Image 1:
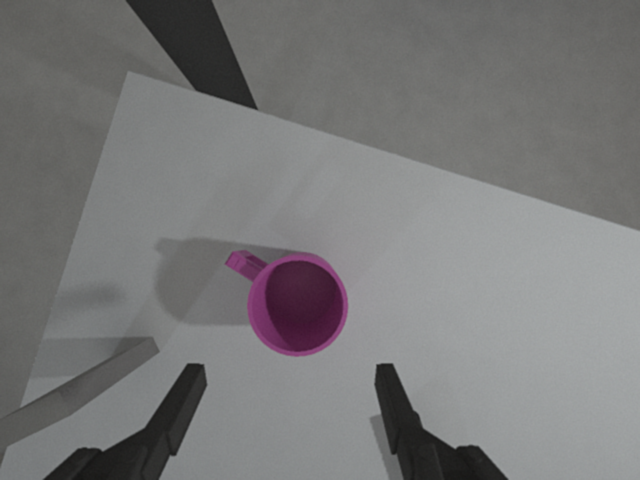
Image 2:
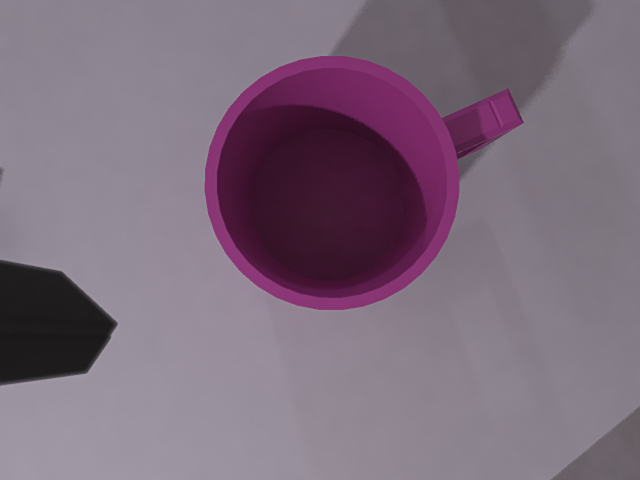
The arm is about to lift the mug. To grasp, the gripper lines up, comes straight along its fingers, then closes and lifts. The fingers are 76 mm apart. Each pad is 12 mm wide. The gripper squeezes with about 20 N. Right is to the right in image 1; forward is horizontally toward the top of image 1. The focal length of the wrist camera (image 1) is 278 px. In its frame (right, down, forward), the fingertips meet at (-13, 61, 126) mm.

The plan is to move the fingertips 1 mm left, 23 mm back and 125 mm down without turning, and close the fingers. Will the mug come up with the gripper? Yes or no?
No
